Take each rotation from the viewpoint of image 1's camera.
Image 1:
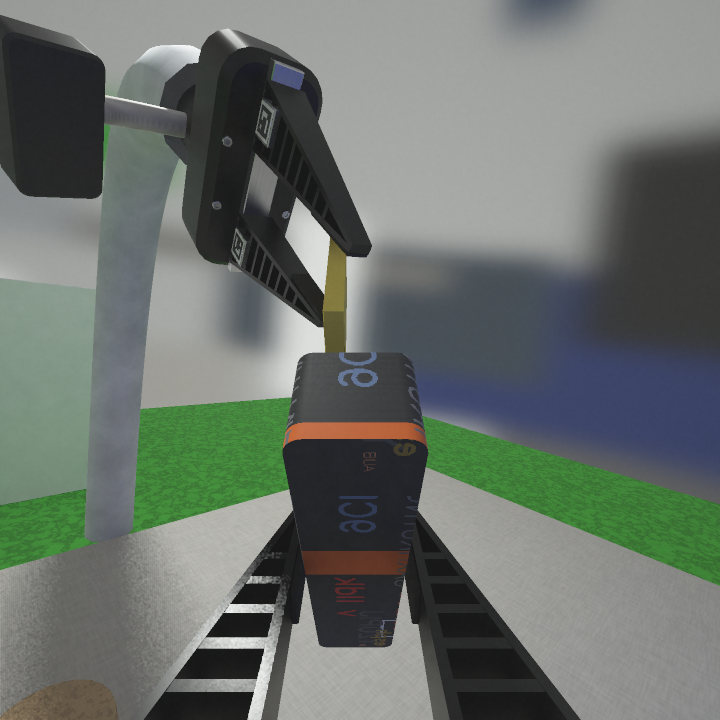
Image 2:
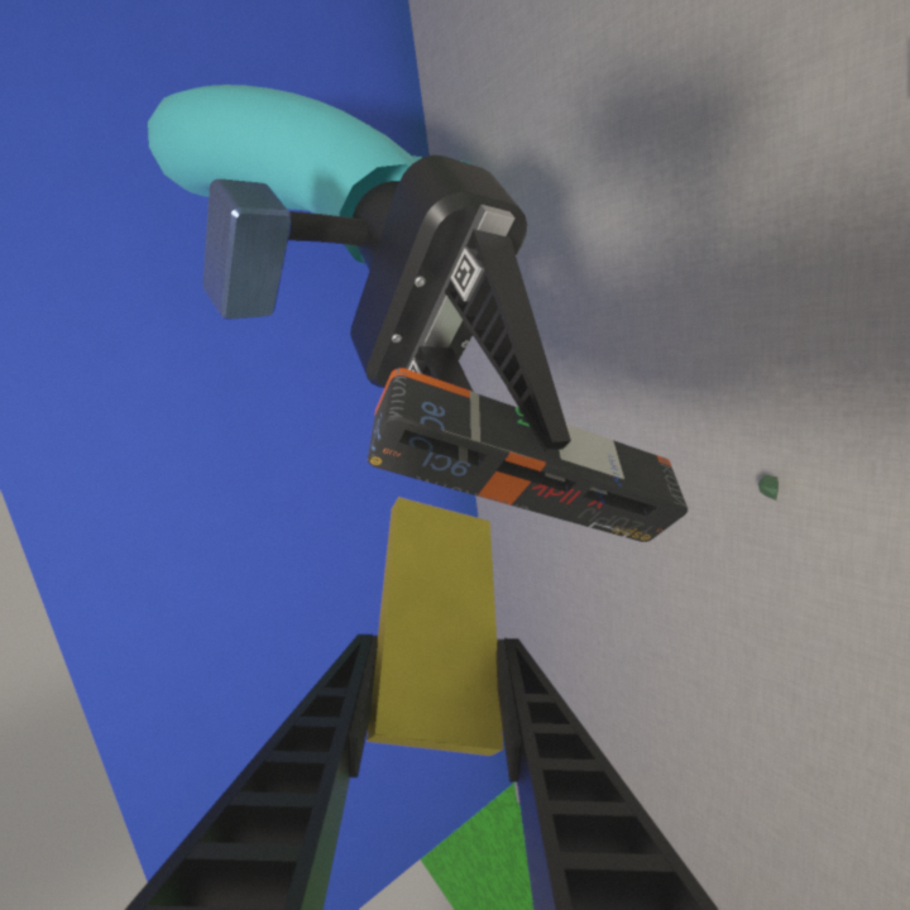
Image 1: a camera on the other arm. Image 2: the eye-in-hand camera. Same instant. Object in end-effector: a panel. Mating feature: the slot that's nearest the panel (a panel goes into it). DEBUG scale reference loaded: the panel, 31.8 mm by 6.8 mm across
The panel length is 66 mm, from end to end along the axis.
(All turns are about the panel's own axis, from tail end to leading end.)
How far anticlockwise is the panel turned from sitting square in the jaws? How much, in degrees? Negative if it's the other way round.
+21.5

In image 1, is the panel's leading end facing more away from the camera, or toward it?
Toward
